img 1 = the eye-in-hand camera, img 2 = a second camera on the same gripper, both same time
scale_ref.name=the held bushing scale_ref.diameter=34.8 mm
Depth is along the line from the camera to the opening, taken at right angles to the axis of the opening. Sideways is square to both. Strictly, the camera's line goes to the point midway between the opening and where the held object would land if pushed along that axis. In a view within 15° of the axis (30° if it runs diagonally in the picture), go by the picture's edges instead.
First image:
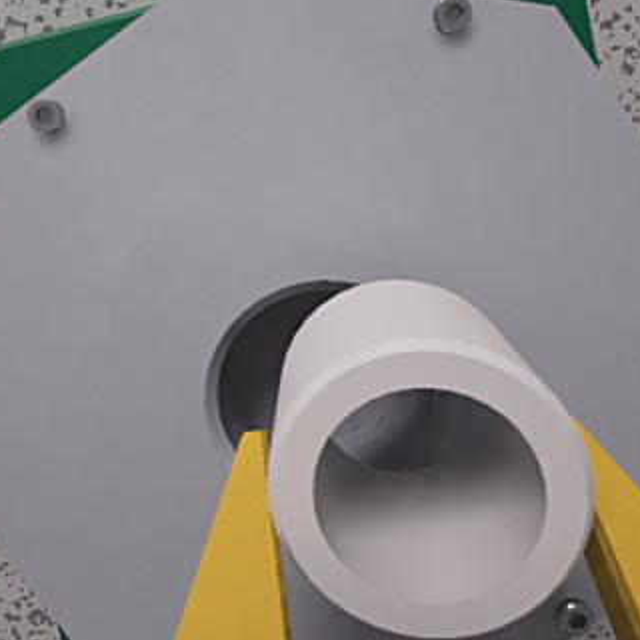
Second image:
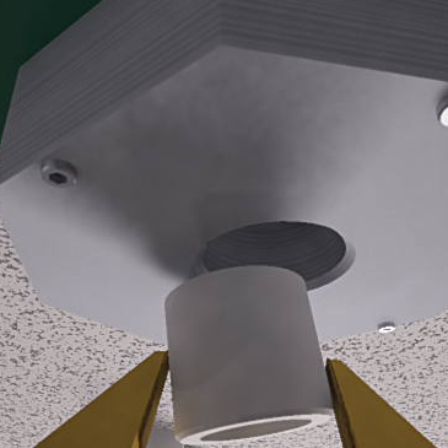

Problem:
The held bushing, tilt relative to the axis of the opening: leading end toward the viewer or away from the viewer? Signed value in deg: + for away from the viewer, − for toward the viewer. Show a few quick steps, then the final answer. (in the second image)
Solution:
Leading end at (235,298)
30 mm back along its center line: (255,425)
If it were straight, that would be at (241,426)
The difference has a component of 0.3 px away from the viewer
At about 0.66 px/mm, that's 0.3 / 0.66 = 0.5 mm
Its rear end leans asin(0.5 / 30) = 1° that way, so its leading end points toward the viewer
=> -1
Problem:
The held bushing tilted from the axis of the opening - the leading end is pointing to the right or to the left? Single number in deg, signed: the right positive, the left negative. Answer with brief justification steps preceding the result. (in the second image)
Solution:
Leading end at (235,298)
30 mm back along its center line: (255,425)
If it were straight, that would be at (241,426)
The difference has a component of 14.3 px to the right
At about 4.62 px/mm, that's 14.3 / 4.62 = 3.1 mm
Its rear end leans asin(3.1 / 30) = 6° that way, so its leading end points to the left
=> -6
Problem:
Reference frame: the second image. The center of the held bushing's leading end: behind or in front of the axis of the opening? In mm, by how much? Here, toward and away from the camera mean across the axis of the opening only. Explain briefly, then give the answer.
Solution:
The second image: leading end at (235,298), opening at (274,265)
The first image: leading end at (396,393), opening at (326,400)
Let g be the gap along the axis, d the offset away from the second image's camera, and s the offset to the right in the second image
s ≈ -10.0 mm
In the second image it looks 7.4 mm out along the axis: 0.89 g + 0.46 d + 0.02 s = 7.4
In the first image it looks 1.8 mm out along the axis: 0.38 g - 0.91 d - 0.17 s = 1.8
Solving: g = 7.1 mm, d = 2.8 mm
=> 2.8 mm behind
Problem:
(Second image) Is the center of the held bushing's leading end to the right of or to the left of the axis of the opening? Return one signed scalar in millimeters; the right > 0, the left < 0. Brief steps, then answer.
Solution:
Leading end at (235,298), opening at (274,265)
Gap along the axis ≈ 7.1 mm
Pushed straight in, it lands at (234,273)
Its miss has a component of 40.3 px to the left
Scale that way ≈ 4.01 px/mm
Offset = 40.3 / 4.01 = 10.0 mm
=> -10.0
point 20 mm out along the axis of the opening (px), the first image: (343,456)
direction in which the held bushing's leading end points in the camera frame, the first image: [0.15, -0.11, 0.98]
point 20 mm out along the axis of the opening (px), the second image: (281,343)
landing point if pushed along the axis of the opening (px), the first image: (387,377)
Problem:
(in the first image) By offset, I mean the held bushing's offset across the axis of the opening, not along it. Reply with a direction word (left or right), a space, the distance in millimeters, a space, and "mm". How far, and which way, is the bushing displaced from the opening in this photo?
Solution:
right 10.4 mm
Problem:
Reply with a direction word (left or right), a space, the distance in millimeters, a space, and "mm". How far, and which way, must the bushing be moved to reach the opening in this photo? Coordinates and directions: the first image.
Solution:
left 10.4 mm
